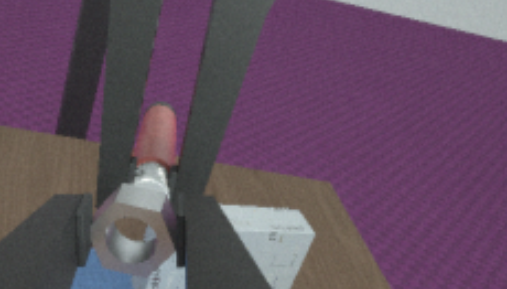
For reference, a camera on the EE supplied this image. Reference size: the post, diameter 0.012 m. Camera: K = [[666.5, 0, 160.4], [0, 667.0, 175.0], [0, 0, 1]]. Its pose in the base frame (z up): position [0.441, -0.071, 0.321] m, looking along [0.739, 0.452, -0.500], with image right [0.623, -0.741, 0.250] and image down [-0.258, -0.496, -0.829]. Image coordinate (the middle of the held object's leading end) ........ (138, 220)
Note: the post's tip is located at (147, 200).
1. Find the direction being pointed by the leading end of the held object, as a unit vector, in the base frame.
[0.86, 0.50, -0.06]

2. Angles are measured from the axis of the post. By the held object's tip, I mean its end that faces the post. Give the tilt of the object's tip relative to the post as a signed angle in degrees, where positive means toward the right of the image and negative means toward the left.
+5°

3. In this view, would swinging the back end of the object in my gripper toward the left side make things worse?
Yes

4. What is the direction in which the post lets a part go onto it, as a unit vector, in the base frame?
[0.80, 0.55, -0.25]

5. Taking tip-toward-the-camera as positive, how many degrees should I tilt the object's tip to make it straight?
-11 degrees

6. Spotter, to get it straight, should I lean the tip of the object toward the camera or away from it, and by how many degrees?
Away from the camera, 11°

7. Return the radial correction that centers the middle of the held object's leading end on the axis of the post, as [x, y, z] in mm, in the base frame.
[1.2, -0.6, 2.4]

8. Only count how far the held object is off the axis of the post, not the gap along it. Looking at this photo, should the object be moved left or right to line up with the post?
It should be moved right.

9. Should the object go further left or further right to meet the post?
right

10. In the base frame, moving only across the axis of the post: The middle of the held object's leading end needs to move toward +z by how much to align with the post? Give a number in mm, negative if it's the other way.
+2

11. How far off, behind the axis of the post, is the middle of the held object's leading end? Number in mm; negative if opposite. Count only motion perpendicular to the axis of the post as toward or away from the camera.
+2

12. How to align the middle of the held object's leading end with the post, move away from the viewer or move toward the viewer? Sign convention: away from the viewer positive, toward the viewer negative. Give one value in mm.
-2

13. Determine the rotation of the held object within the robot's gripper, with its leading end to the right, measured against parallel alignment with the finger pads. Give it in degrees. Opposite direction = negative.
+7

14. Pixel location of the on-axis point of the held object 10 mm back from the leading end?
(131, 240)

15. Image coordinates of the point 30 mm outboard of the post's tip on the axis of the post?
(141, 240)

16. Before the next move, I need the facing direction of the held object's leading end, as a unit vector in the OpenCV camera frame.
[0.15, -0.43, 0.89]

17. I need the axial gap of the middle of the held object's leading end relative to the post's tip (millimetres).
10

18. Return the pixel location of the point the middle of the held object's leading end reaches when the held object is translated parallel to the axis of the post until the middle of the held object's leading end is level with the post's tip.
(140, 207)

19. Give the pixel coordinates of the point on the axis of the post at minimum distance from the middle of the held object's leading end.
(145, 212)

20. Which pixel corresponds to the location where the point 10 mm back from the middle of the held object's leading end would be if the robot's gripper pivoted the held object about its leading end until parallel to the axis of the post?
(136, 234)

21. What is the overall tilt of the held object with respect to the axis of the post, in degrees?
12
